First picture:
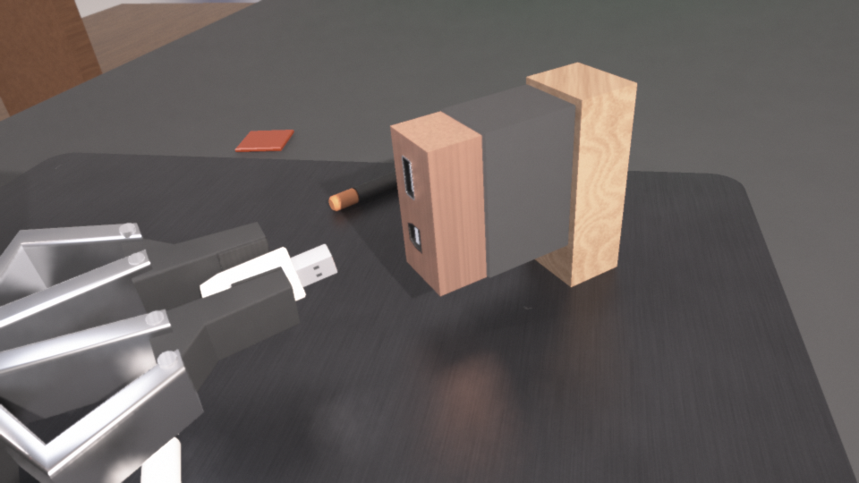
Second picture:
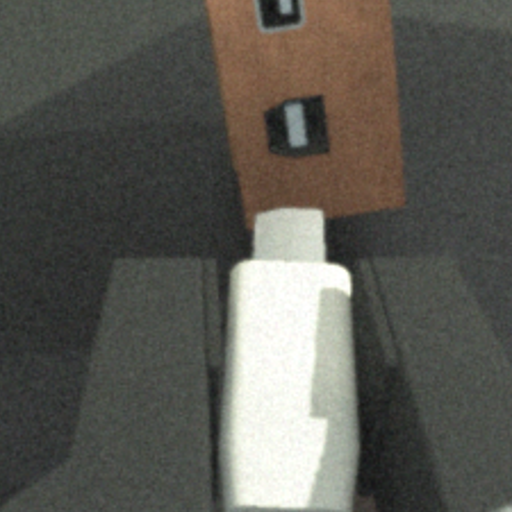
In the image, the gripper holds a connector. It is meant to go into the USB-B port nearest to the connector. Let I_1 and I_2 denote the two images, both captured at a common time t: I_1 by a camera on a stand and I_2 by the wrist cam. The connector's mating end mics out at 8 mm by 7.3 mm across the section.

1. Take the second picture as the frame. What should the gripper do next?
Tilt the connector's tail end 7° right and 8° towards the camera, pivoting on its tip. Turn it 10° counterclockwise, as seen from its tail end. Move the connector 4.1 mm right and 1.2 mm away from the camera. Then push it straight in.
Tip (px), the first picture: (331, 256)
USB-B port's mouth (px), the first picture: (414, 236)
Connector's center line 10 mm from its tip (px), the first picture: (301, 269)
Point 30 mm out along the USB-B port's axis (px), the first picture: (330, 267)
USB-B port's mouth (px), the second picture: (296, 128)
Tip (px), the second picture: (286, 234)
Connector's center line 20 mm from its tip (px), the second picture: (286, 369)
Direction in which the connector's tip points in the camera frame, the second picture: [0.06, -0.68, 0.73]
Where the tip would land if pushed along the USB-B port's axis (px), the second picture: (266, 126)
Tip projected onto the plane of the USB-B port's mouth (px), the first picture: (408, 228)
